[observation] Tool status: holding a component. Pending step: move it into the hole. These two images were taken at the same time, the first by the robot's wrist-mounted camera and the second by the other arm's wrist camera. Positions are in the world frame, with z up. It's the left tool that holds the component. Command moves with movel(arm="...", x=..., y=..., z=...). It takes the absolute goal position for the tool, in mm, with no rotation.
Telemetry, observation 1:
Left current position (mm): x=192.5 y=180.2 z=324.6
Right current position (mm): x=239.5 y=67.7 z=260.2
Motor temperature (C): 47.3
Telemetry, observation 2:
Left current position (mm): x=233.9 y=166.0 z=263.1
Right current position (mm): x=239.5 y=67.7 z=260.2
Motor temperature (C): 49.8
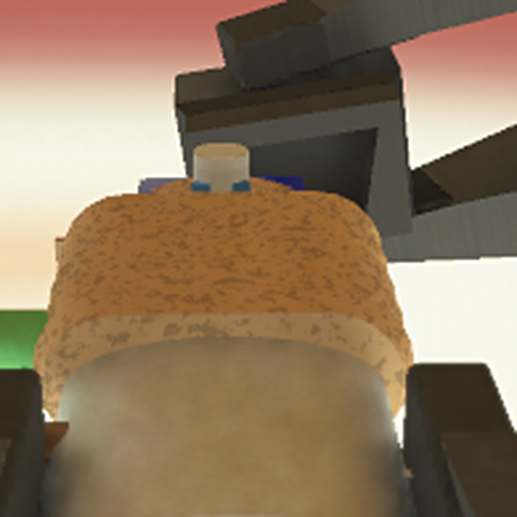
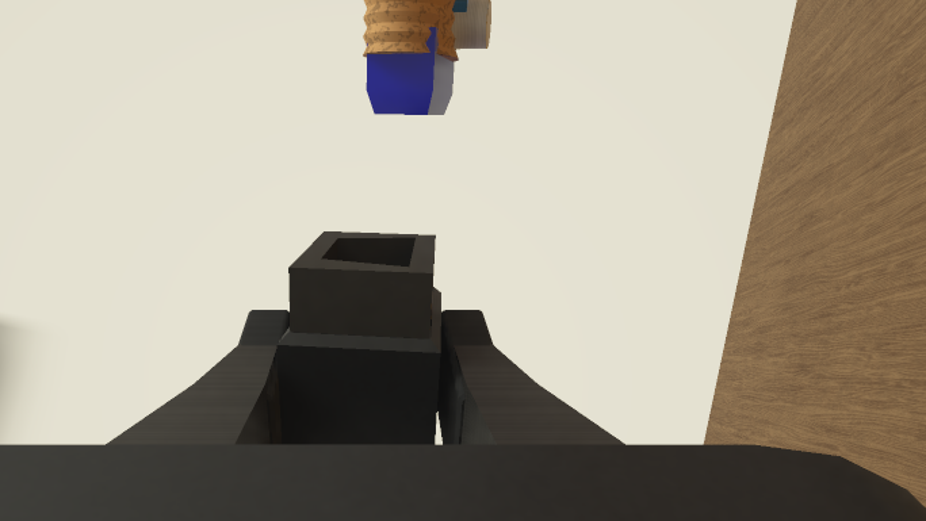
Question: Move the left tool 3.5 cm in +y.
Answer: movel(arm="left", x=233.9, y=201.0, z=263.1)
